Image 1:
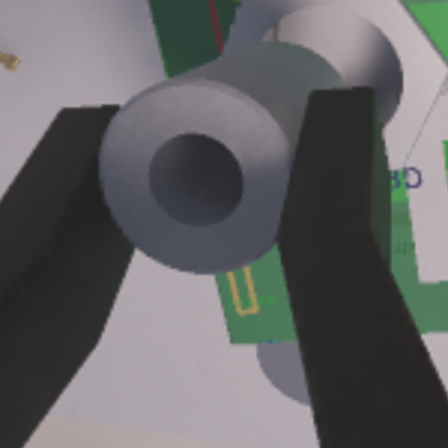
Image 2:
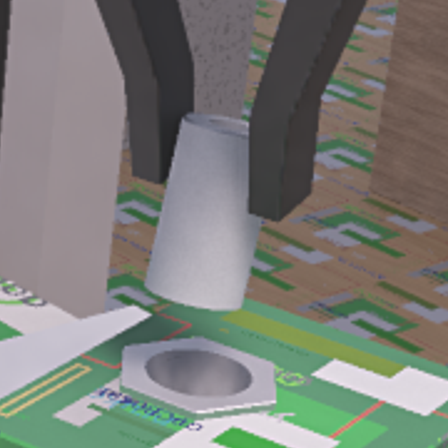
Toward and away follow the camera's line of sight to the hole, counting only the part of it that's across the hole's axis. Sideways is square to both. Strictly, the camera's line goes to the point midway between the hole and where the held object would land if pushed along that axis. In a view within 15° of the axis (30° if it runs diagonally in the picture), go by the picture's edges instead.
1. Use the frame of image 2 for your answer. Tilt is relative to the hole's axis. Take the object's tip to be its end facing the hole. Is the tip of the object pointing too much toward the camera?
Yes
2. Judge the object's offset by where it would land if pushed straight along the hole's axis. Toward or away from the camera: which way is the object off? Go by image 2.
Away from the camera
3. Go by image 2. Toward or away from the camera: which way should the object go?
Toward the camera
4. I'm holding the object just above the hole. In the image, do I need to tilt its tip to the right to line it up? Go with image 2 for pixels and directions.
Yes
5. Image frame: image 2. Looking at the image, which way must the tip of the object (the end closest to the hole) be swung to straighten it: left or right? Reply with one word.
right
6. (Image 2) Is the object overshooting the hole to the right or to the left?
left
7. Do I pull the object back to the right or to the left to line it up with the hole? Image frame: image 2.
right
